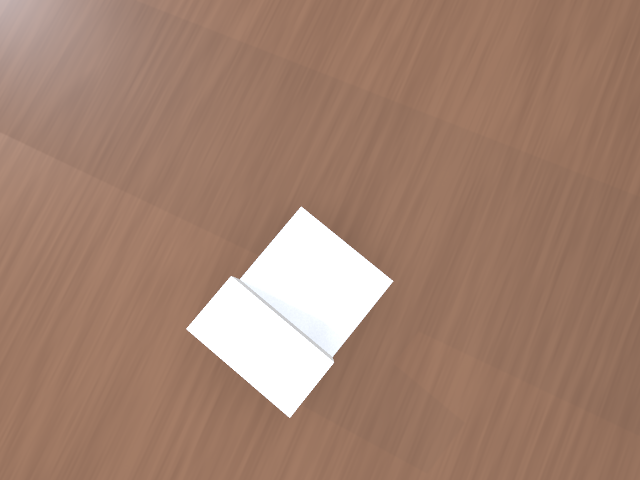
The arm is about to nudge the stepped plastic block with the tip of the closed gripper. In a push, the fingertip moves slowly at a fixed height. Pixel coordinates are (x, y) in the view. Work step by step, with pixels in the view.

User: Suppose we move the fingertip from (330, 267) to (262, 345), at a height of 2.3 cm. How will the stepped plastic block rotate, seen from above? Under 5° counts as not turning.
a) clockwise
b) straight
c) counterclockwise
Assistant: Center of mass: (285, 318)
Looking along the push, its line passes 0.1 cm left of the center of mass.
That leaves almost no lever to turn it.
Answer: b
